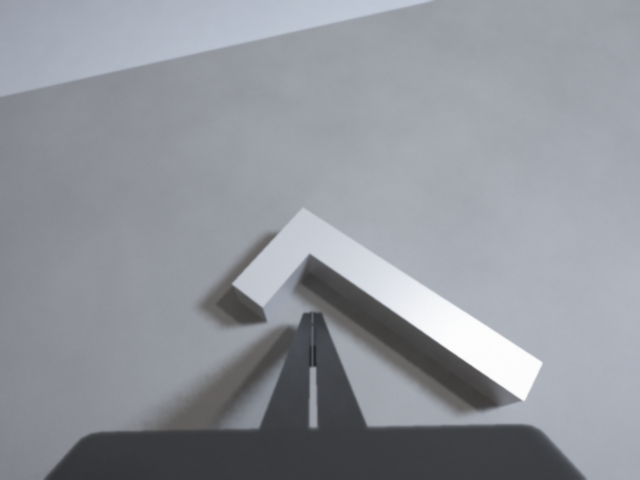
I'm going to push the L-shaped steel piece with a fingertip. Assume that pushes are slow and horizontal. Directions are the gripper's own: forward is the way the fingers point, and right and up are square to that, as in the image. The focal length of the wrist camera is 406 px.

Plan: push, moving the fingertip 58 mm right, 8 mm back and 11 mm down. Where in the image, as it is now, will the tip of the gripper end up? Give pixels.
(457, 352)

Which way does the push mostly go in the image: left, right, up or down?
right

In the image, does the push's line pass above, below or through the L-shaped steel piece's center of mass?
Below it

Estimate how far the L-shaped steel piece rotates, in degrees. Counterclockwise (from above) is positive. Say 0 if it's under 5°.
7

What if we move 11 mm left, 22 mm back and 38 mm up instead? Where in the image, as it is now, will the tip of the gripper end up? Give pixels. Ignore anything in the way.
(281, 236)

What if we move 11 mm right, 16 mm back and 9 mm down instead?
(342, 357)

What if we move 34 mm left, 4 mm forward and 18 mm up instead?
(230, 276)
